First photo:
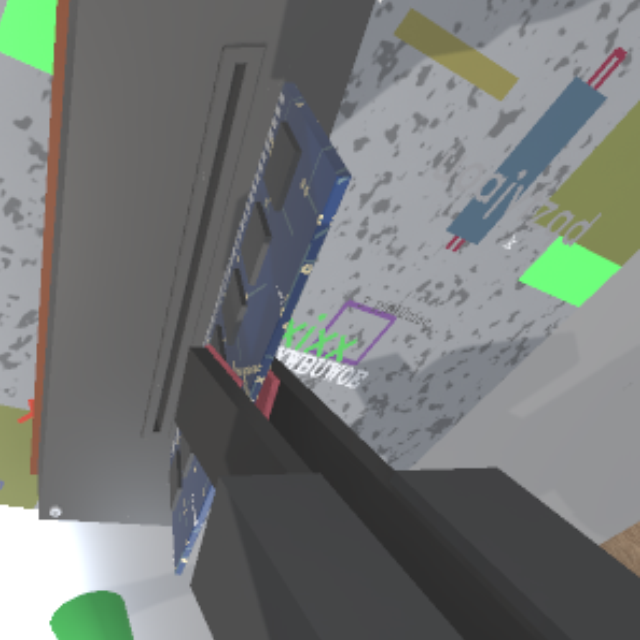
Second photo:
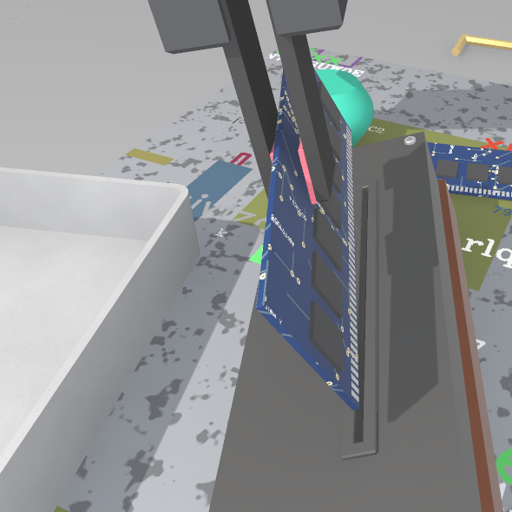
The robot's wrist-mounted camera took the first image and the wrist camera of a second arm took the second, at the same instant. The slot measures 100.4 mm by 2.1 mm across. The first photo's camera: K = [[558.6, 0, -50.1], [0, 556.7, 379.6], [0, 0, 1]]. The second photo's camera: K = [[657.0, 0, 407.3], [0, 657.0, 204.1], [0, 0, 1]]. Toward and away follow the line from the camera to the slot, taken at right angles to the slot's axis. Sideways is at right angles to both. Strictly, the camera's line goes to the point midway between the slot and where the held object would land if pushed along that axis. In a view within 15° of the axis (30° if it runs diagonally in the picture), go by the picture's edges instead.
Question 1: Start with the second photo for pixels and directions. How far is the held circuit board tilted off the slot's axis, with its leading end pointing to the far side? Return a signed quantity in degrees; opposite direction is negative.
5

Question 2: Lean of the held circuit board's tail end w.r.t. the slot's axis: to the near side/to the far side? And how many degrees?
5° to the near side

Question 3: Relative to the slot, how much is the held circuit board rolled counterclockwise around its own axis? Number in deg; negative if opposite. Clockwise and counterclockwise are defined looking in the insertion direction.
0
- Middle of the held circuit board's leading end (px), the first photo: [215, 315]
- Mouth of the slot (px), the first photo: [190, 285]
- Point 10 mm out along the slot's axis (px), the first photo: [200, 303]
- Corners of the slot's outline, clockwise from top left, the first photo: [233, 75], [244, 75], [161, 427], [154, 426]
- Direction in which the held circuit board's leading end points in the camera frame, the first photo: [0.25, -0.67, 0.70]
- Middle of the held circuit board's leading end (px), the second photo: [352, 242]
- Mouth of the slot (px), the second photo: [362, 286]
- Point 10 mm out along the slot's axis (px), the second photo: [352, 260]
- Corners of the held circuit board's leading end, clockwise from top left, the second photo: [347, 137], [351, 136], [359, 397], [352, 399]
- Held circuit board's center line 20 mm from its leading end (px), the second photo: [317, 192]
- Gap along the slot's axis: 16 mm
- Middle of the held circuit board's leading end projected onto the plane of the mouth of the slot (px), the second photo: [368, 284]
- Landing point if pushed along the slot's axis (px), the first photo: [198, 284]

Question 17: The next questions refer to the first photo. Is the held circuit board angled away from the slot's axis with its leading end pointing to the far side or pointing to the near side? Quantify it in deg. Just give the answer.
1° to the near side

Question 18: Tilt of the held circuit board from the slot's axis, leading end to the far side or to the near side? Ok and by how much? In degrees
1° to the near side

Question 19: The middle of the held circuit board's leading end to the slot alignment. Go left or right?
Left
